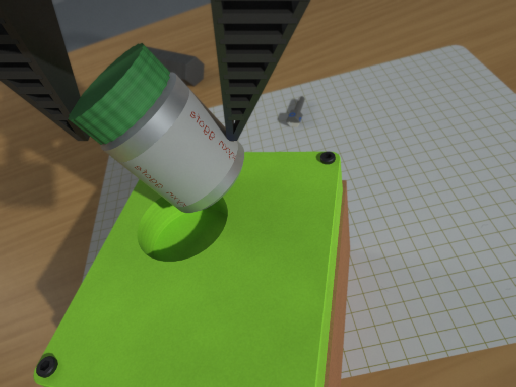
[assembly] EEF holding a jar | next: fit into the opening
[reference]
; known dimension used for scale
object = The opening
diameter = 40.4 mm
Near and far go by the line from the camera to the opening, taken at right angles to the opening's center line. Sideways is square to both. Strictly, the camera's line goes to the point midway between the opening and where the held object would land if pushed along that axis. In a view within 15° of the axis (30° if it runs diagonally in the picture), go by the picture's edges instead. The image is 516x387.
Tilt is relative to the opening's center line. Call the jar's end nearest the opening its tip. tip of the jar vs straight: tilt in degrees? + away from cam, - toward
-13°
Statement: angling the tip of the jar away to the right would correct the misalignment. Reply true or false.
false
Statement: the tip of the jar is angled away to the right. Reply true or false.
true
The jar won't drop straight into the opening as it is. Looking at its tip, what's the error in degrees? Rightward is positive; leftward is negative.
+20°
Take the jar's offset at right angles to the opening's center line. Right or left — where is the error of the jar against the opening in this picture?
Right
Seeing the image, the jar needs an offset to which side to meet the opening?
The left
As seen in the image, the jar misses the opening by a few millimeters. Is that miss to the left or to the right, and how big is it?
To the right, 18.9 mm
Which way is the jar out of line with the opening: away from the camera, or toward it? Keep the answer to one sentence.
It is out of line away from the camera.
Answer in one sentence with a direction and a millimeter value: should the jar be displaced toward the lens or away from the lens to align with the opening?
It should be displaced 1.6 mm toward the lens.
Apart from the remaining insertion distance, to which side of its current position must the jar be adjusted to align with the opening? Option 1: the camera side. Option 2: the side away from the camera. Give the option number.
1
